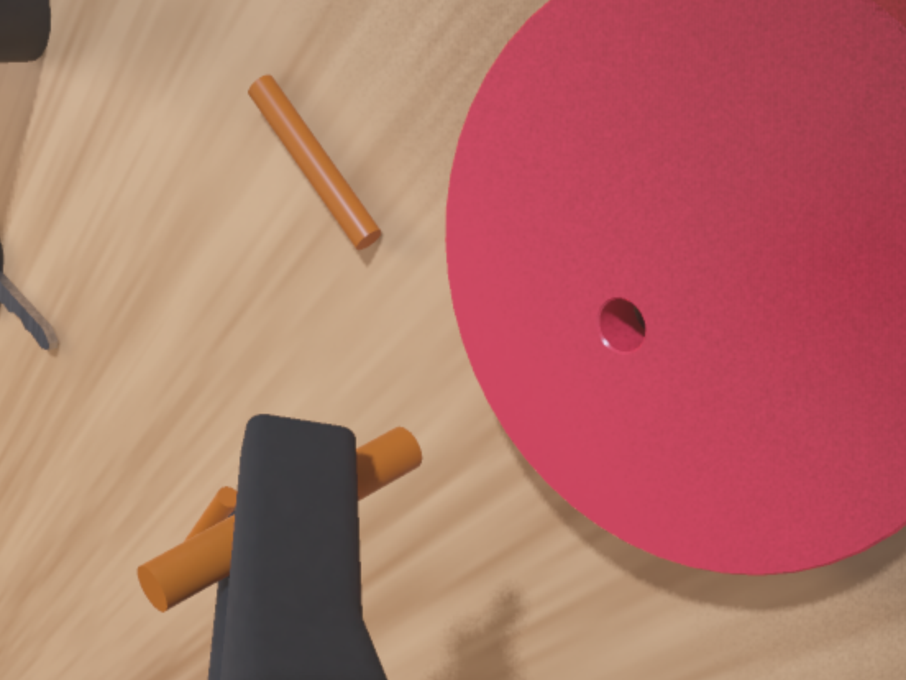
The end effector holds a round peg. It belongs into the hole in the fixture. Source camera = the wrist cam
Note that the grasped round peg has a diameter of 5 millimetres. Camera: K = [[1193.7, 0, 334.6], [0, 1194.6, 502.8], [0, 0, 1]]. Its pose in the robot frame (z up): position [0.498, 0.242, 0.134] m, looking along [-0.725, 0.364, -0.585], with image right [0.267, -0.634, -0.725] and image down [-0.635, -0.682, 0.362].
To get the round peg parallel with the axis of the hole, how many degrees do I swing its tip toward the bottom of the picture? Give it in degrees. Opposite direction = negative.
3
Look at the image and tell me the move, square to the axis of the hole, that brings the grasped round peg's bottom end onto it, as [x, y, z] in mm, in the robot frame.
[3.4, 0.4, 0.0]
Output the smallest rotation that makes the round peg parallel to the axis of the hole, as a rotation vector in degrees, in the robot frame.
[1, 7, 0]
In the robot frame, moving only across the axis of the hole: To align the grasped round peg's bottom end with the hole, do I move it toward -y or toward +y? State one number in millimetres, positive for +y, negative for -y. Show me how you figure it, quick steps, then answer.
Move toward the bottom of the picture ≈ -2.0 mm, along [-0.47, -0.88, 0.00]
Move away from the viewer ≈ -2.8 mm, along [-0.88, 0.47, 0.00]
y: -2.0 × -0.88 + -2.8 × 0.47 = 0.4 mm
So: 0.4
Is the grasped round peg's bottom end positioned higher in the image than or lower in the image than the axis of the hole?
Lower
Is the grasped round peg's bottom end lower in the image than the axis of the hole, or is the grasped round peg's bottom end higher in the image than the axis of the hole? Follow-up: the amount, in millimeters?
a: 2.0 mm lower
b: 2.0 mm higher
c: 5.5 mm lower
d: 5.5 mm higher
a
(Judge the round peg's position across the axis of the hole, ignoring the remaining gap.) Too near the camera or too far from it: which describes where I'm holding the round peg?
Too far from it.
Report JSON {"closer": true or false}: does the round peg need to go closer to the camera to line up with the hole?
{"closer": true}
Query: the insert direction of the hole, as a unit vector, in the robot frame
[0.00, 0.00, -1.00]
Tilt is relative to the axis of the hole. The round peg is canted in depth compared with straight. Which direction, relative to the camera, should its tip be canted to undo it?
Away from the camera
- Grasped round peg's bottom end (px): (406, 447)
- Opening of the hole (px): (620, 326)
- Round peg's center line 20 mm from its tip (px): (258, 530)
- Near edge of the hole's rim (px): (641, 316)
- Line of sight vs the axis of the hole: 39 deg
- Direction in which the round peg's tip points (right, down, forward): [0.76, -0.43, 0.49]
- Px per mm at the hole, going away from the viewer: 6.6
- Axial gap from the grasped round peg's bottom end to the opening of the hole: 37.2 mm
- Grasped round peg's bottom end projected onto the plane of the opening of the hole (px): (611, 348)
